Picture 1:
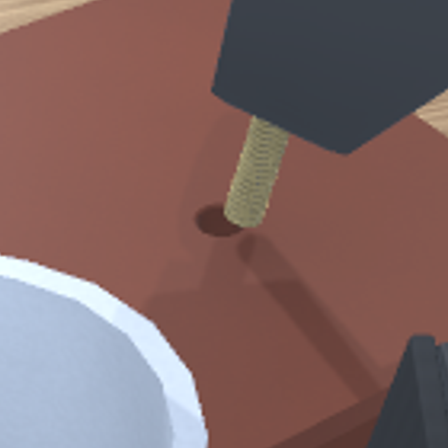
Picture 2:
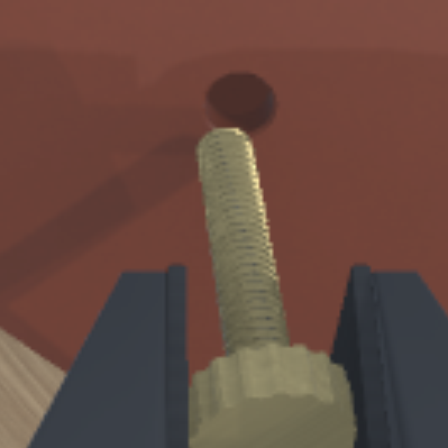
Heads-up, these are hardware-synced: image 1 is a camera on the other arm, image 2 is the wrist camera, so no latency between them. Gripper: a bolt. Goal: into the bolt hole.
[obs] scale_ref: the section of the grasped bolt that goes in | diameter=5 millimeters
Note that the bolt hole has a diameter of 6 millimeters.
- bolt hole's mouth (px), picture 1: [220, 220]
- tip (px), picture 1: [242, 216]
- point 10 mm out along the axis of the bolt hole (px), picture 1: [224, 155]
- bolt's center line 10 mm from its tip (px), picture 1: [263, 150]
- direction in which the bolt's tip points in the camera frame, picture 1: [-0.16, 0.75, 0.64]
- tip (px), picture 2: [224, 147]
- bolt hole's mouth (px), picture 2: [238, 106]
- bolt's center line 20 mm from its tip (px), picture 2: [252, 320]
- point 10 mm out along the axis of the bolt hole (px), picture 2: [244, 165]
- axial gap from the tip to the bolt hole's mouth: 2 mm
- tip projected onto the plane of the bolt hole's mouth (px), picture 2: [223, 135]
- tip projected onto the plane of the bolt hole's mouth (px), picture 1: [241, 229]
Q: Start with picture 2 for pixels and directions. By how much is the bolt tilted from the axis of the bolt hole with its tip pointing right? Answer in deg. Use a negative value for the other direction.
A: -4
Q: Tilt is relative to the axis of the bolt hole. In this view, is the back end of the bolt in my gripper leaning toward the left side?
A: No
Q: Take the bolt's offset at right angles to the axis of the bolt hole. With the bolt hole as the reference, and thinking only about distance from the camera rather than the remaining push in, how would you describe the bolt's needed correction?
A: Closer to the camera
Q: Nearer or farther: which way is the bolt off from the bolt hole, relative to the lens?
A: Farther
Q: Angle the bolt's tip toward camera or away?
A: away
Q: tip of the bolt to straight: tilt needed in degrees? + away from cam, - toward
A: +11°
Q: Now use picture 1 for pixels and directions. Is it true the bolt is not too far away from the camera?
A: Yes
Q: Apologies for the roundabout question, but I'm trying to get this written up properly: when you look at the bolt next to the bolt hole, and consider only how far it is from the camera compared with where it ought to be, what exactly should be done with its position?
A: Move it farther from the camera
